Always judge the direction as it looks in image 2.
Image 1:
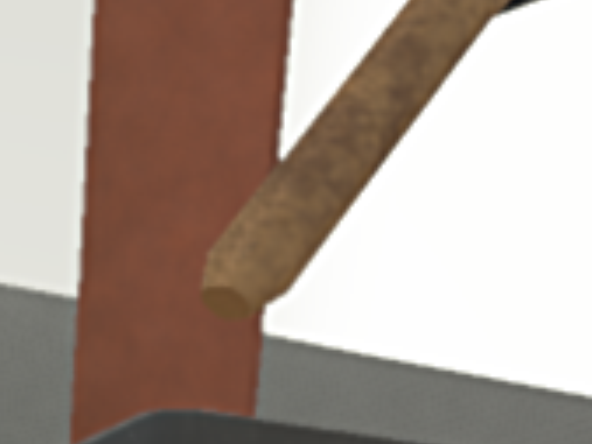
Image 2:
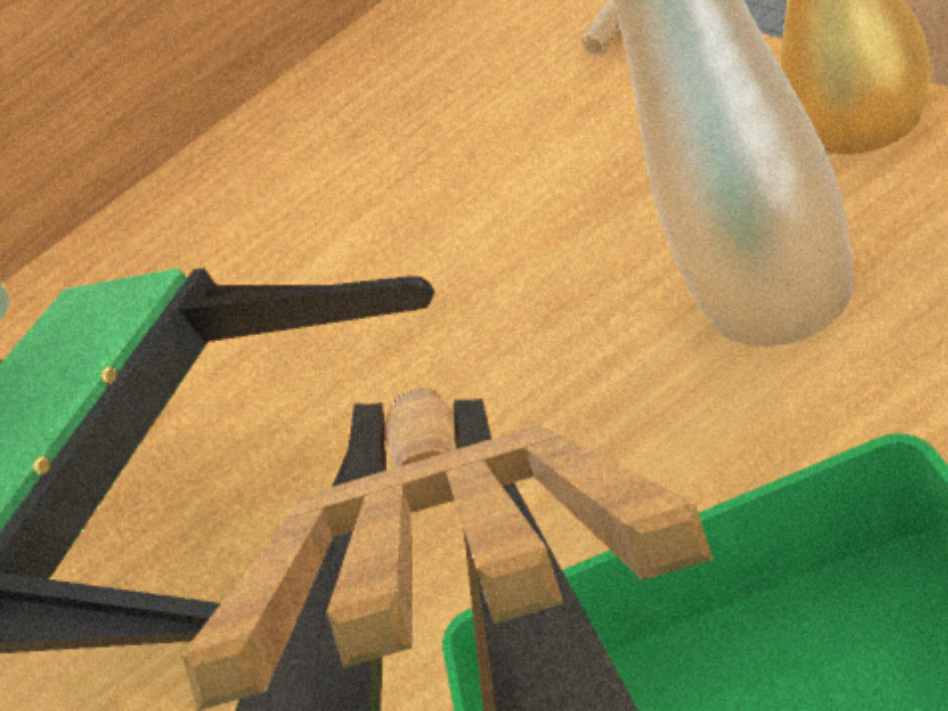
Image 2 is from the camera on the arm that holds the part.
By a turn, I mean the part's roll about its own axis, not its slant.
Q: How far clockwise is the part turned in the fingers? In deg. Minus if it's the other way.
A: -14
